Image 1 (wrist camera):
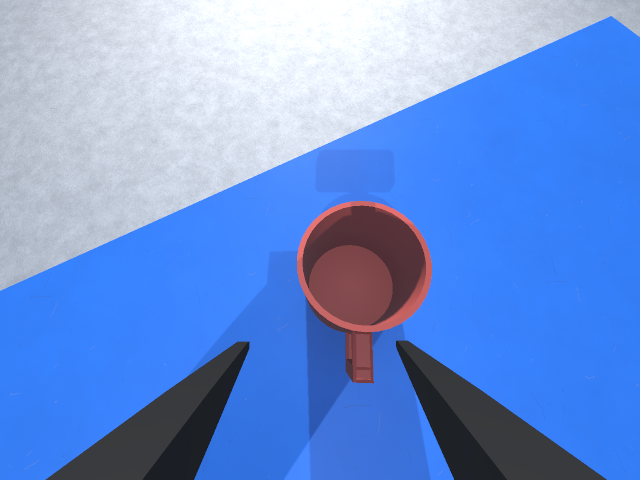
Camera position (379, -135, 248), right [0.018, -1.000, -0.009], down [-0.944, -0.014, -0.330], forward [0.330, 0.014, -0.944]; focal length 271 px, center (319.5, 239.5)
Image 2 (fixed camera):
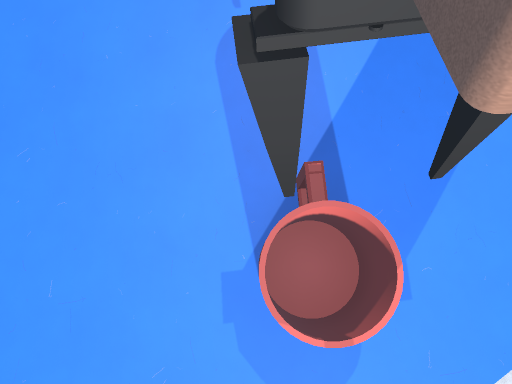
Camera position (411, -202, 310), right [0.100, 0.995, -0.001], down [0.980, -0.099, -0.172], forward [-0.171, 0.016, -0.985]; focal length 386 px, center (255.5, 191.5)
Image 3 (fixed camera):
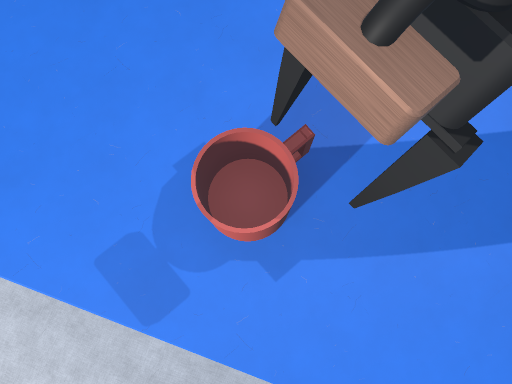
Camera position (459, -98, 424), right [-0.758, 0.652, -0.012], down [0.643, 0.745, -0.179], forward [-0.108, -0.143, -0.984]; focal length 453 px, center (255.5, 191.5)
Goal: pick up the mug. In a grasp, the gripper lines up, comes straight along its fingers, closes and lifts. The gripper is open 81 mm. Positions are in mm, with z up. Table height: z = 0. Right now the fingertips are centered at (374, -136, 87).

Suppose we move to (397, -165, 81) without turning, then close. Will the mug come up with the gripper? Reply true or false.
false
